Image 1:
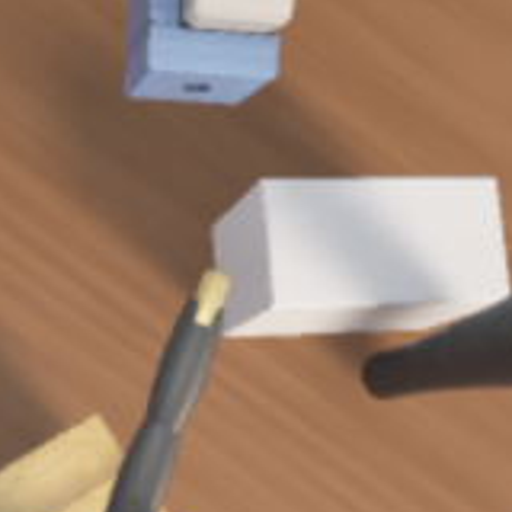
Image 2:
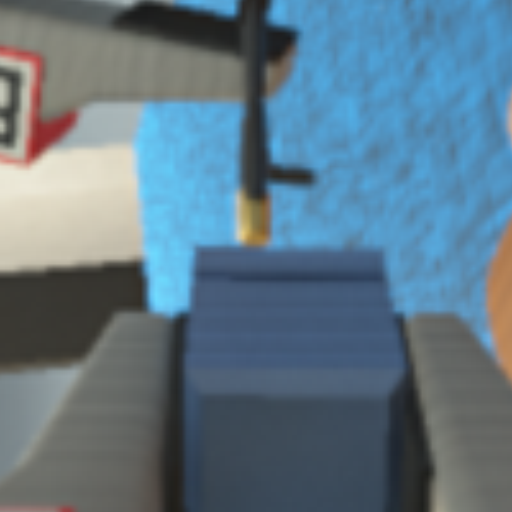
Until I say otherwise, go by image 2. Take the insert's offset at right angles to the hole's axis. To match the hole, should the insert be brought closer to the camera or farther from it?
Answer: Closer

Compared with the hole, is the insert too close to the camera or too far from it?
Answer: Too far

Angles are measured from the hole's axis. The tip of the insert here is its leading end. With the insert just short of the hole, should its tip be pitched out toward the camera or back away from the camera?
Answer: Out toward the camera

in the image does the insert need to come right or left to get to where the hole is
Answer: right
